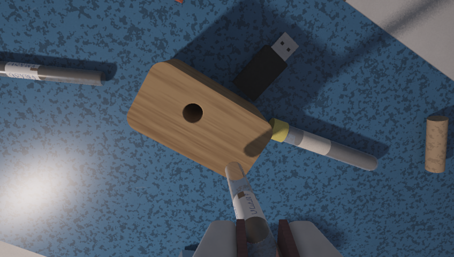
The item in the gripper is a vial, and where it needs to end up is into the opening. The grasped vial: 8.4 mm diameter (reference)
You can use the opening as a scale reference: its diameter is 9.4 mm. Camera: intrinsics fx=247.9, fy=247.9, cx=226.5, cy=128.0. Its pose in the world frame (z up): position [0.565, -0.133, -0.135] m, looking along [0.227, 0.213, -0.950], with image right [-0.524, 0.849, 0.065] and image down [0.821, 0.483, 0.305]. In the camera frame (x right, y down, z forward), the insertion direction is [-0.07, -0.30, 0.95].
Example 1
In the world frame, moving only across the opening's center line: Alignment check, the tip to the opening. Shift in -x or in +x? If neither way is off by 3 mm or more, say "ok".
-x

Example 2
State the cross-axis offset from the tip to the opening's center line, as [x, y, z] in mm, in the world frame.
[-12.4, -29.8, 0.0]

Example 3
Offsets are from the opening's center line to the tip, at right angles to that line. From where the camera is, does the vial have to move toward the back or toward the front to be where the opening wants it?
front

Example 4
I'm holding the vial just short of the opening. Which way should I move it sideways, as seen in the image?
Left.

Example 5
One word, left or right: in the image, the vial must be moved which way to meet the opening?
left

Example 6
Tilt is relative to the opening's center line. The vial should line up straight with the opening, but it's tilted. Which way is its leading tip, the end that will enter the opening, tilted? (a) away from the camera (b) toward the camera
a

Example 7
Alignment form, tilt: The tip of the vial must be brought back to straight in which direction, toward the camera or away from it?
The tip must be brought back 7° toward the camera.

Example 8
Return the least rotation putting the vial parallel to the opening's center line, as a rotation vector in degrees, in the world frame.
[-2, 7, 0]

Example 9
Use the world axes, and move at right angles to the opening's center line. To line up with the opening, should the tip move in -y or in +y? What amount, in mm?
-y, 30 mm
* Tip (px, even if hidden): [233, 169]
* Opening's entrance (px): [193, 113]
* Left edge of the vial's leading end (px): [225, 169]
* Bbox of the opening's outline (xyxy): [183, 103, 202, 122]
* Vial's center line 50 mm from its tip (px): [254, 229]
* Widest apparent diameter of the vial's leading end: 16 px
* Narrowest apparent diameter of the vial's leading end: 15 px
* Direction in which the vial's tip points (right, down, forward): [-0.09, -0.18, 0.98]
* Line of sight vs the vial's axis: 21°

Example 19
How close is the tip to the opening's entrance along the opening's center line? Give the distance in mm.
Hard to tell when looking along the axis: about 4 to 17 mm. A look from the side would help.
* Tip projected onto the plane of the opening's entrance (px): [232, 162]
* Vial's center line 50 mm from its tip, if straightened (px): [249, 248]
